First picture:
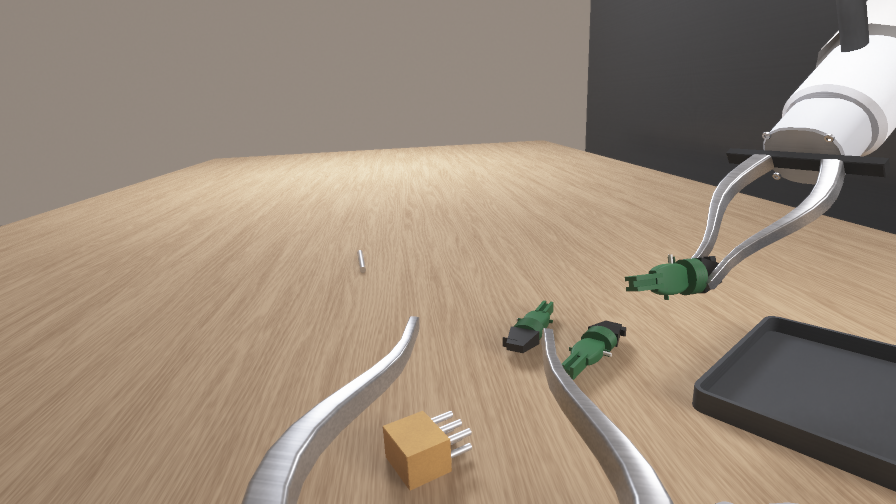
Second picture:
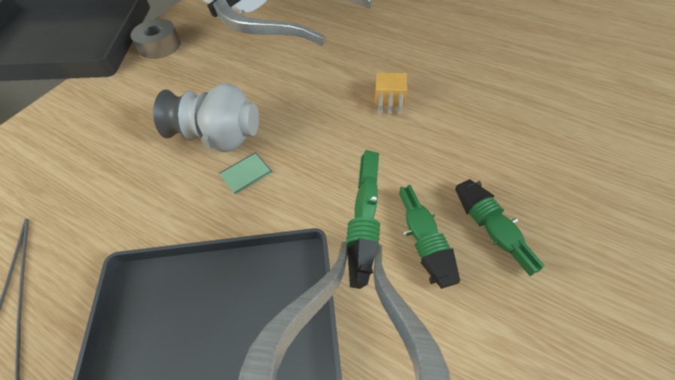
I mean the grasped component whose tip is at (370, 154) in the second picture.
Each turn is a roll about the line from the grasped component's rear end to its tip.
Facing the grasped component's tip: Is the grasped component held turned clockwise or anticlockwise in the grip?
anticlockwise
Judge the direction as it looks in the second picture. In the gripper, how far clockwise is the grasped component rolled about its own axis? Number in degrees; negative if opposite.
+18.6
